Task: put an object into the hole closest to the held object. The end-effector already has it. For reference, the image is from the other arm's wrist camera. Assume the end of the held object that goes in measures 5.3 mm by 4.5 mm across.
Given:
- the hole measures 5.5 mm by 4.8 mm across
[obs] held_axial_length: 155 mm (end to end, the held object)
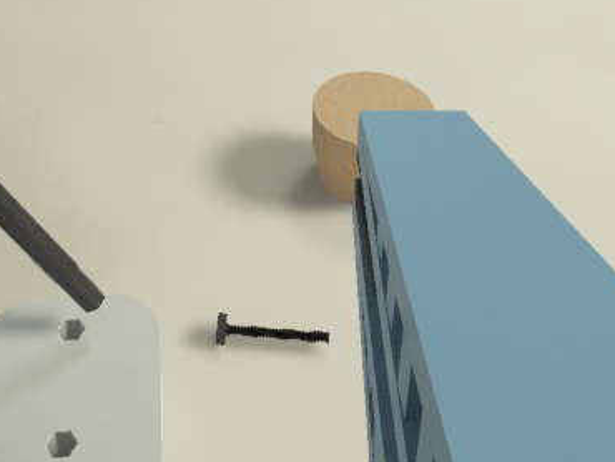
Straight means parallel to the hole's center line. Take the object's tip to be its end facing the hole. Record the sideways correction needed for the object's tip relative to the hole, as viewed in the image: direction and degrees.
Left, 27°

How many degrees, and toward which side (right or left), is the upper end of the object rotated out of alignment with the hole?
27° to the left
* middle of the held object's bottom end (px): (94, 302)
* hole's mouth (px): (71, 329)
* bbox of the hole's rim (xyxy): [57, 319, 84, 339]
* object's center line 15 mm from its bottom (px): (51, 258)
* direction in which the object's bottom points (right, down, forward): [0.42, 0.70, 0.58]
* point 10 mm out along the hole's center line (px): (66, 297)
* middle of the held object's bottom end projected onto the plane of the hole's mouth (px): (97, 325)
